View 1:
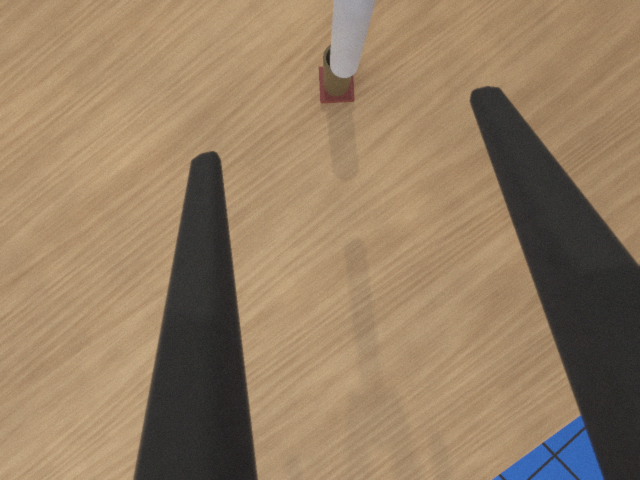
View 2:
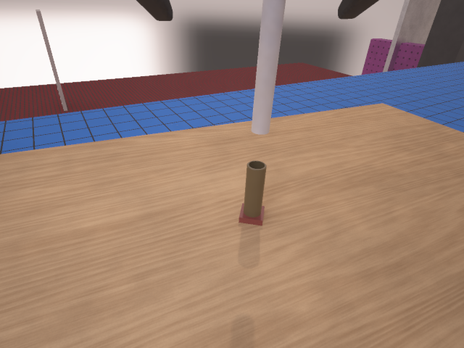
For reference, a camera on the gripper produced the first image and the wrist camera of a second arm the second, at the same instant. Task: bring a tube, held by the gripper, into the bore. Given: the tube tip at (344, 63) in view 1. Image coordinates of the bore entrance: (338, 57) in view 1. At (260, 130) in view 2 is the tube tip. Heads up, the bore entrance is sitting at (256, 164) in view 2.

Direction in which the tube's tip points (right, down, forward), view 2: [-0.05, 0.85, 0.53]
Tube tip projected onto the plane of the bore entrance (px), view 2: (256, 173)
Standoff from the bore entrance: 28.4 mm
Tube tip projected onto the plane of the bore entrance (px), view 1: (341, 84)
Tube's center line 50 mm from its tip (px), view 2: (270, 33)
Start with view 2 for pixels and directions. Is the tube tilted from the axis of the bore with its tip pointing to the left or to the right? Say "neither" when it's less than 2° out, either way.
neither
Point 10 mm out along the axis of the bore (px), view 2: (258, 151)
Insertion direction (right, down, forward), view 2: [-0.04, 0.85, 0.52]
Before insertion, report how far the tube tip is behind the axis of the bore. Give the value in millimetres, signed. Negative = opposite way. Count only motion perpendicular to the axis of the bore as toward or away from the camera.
-10.9
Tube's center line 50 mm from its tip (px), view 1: (354, 2)
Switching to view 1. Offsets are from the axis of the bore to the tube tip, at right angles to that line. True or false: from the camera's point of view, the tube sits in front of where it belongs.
True
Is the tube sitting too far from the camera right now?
No
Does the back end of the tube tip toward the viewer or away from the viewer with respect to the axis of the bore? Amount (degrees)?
0°
